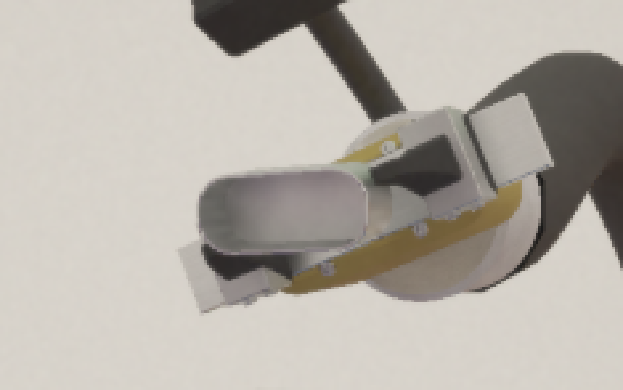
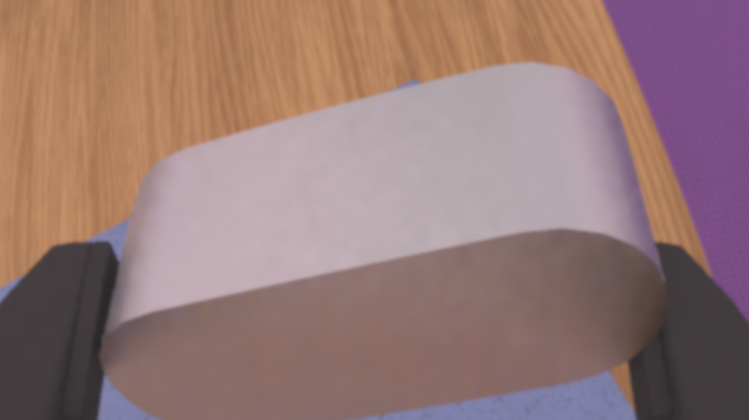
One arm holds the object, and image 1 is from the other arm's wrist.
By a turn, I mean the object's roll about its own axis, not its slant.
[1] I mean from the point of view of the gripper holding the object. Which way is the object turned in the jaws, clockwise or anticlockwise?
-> anticlockwise

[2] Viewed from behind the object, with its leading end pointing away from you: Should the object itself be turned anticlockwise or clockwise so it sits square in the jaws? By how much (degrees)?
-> 19° clockwise

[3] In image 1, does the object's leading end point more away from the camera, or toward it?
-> toward
